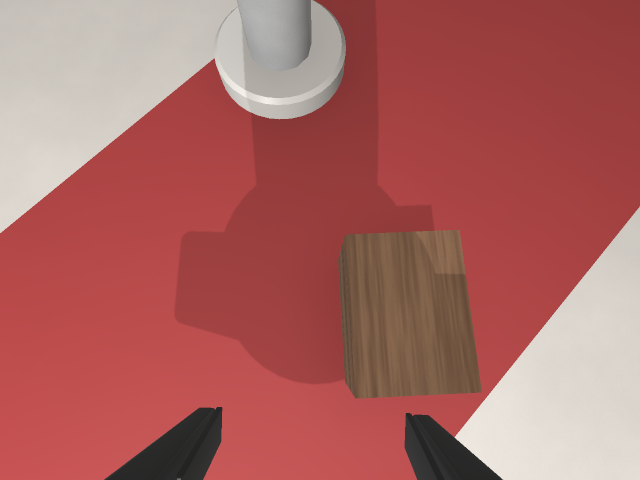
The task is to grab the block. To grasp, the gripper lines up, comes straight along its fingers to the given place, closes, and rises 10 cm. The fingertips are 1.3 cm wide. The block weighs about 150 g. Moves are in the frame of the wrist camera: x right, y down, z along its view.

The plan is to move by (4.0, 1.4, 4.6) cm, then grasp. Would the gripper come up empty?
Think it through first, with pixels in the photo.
Open fingertips: (328, 408) and (466, 413)
Their height above the table: 3.6 cm
Way in: clear.
Between the pads: nothing. They close 0.3 cm to the side of it.
Answer: Yes.
